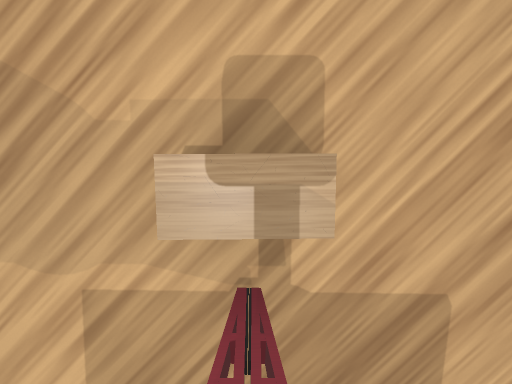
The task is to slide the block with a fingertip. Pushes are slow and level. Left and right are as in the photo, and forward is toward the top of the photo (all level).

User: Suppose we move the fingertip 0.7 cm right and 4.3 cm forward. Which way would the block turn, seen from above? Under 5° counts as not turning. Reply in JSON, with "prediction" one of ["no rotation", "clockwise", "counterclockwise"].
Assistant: {"prediction": "counterclockwise"}
